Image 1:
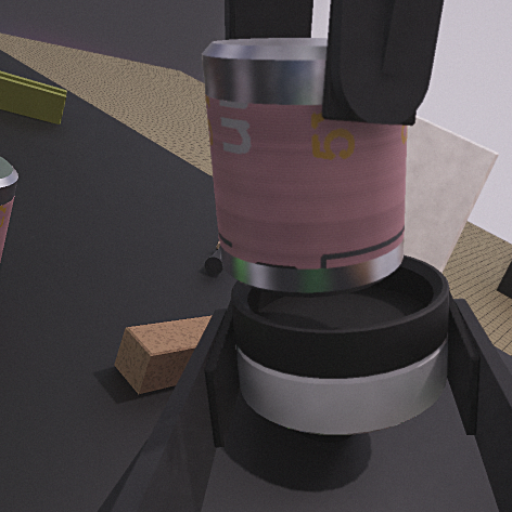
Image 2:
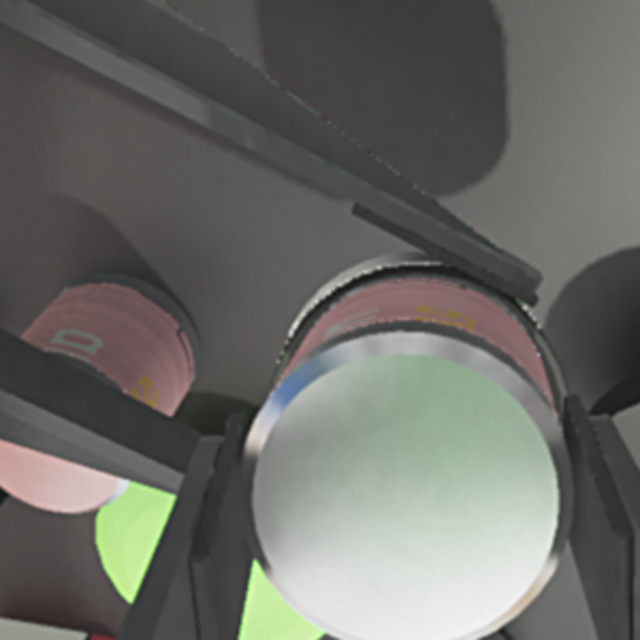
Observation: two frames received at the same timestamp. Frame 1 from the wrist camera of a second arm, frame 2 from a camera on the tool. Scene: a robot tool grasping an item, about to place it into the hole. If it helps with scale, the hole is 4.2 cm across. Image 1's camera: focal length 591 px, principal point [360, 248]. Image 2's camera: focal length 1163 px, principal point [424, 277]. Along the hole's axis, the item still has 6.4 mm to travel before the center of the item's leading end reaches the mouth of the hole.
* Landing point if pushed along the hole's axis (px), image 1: [315, 289]
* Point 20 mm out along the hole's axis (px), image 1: [337, 196]
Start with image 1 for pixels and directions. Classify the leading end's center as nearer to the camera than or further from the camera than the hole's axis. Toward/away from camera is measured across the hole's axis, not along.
Nearer
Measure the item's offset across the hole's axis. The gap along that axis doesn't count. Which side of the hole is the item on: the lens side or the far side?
the lens side
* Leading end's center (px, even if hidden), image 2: [419, 396]
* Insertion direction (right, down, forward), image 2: [-0.03, -0.17, 0.98]
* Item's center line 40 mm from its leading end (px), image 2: [407, 486]
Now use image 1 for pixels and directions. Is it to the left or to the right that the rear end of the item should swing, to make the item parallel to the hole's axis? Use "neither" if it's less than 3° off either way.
neither
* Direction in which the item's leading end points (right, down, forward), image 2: [0.03, -0.16, 0.99]
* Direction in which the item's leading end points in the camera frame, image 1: [0.00, 0.93, 0.37]
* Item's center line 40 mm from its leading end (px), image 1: [307, 70]
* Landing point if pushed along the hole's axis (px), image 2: [418, 385]
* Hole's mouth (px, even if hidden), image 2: [419, 425]
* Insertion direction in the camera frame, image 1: [0.02, 0.95, 0.32]
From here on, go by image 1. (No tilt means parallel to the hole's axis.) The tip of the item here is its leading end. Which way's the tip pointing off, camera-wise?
Away from the camera.
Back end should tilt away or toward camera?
away
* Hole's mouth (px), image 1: [340, 282]
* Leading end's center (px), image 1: [313, 261]
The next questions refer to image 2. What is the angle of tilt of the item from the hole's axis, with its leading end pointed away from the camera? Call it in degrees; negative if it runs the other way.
+0.8
